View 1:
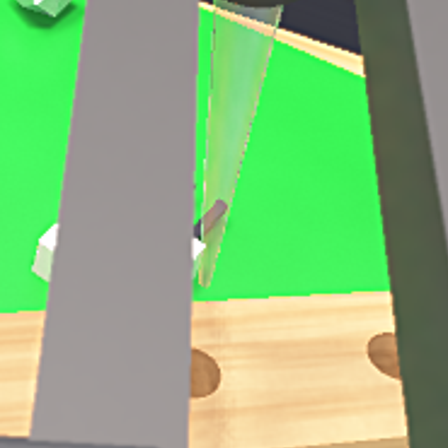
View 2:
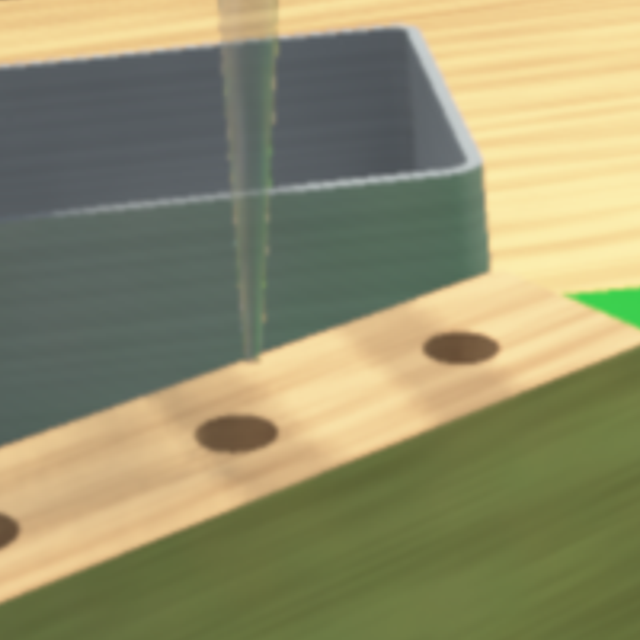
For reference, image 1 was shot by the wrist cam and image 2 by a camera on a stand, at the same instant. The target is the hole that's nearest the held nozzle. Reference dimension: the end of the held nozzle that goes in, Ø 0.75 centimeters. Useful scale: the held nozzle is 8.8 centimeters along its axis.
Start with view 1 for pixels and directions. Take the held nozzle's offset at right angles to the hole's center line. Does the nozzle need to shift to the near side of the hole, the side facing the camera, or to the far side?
near
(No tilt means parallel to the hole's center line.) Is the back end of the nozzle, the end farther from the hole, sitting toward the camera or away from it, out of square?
Toward the camera
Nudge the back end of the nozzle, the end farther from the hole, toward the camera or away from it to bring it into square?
Away from it
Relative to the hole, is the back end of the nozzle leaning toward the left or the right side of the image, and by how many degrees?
Toward the left side, 3.5 degrees
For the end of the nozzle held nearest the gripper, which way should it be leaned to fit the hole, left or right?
right
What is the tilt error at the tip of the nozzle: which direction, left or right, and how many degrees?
Right, 3.5°
